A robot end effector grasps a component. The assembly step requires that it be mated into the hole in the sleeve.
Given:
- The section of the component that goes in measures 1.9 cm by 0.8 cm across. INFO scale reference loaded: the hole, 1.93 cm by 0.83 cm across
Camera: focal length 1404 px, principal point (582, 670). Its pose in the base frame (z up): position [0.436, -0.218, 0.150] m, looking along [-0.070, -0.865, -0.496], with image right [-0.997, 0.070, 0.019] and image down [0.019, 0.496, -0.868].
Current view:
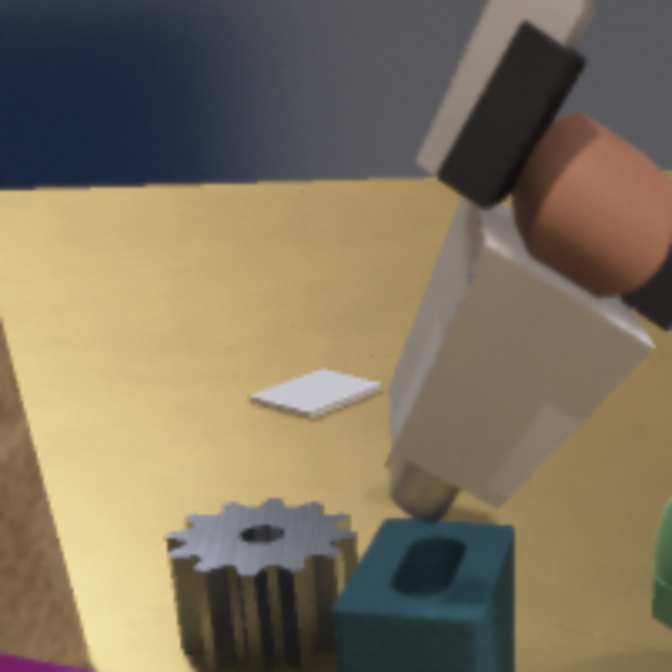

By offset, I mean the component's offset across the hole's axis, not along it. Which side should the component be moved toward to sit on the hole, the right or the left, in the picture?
right
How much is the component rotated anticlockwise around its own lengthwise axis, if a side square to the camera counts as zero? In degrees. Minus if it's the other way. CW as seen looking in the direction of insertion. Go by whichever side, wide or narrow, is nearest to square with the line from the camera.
13
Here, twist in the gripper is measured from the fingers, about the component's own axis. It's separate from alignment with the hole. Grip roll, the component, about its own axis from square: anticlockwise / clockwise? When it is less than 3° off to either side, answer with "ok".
Anticlockwise
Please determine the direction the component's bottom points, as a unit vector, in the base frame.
[0.52, 0.04, -0.85]
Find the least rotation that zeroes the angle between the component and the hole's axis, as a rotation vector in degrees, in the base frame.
[-2, 32, 0]
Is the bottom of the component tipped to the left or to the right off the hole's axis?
Left
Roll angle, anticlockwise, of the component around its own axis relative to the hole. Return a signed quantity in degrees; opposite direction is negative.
14
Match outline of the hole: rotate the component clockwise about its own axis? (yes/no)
Yes
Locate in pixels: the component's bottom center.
(412, 492)
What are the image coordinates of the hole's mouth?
(429, 565)
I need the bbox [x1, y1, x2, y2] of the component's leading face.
[388, 464, 436, 523]
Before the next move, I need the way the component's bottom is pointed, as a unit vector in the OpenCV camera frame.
[-0.54, 0.77, 0.35]
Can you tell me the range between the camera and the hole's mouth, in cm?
19.7 cm
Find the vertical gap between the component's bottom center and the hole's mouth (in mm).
10.7
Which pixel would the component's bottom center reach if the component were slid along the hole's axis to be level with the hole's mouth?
(415, 564)
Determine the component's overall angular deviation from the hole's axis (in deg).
32
